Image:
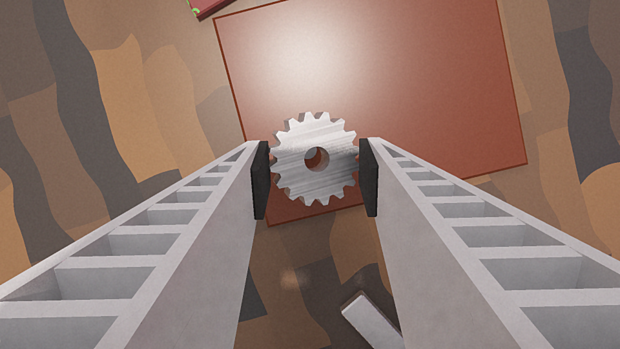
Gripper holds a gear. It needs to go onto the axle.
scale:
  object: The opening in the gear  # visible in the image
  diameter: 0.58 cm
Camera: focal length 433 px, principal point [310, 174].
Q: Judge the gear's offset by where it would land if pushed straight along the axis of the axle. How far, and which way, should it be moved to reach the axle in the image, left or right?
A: 0.7 mm left
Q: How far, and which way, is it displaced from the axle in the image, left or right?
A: 0.7 mm right
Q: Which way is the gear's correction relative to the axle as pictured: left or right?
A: Left
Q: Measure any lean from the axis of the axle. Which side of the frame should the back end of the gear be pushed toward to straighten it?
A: Left
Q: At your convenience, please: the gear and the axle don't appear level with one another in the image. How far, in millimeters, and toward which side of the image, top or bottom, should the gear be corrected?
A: Toward the top, 1.0 mm
